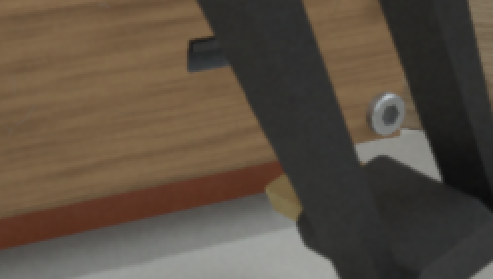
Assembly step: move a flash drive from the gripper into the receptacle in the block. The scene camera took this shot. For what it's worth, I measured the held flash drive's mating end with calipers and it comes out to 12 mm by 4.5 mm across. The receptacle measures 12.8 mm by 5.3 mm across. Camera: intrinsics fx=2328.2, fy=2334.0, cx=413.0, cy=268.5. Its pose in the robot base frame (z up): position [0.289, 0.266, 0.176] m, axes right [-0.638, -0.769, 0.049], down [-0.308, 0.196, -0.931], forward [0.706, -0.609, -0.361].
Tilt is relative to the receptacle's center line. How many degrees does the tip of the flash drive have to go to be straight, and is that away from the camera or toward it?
3°, toward the camera
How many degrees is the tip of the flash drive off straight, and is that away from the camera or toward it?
3°, away from the camera
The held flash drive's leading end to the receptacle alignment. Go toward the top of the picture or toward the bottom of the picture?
Up
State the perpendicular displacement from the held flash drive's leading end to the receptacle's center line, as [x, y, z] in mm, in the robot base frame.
[0.0, 0.1, 14.3]
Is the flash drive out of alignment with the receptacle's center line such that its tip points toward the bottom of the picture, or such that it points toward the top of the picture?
Up
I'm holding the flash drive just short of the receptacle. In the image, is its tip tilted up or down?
Up
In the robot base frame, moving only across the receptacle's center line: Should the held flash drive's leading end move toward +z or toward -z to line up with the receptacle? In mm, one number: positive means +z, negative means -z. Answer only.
14.3
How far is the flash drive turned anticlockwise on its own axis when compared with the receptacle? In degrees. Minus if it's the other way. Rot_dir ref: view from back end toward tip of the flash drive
25
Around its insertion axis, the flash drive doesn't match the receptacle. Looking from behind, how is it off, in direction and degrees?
Counter-clockwise by 25°
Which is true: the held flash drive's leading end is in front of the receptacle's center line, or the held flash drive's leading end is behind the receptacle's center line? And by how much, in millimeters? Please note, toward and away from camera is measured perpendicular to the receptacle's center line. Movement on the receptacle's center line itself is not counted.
Behind, 6.8 mm
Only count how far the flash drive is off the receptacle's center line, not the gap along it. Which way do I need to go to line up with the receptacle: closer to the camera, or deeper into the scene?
Closer to the camera.
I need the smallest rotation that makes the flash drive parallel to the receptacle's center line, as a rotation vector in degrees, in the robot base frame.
[0, 0, 4]
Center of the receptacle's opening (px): (221, 50)
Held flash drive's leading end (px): (300, 177)
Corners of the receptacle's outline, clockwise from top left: (187, 39), (256, 28), (255, 61), (186, 73)
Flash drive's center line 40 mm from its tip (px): (462, 261)
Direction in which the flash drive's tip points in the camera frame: [-0.59, -0.32, 0.75]
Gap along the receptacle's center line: 20.4 mm
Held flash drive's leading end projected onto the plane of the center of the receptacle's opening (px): (220, 140)
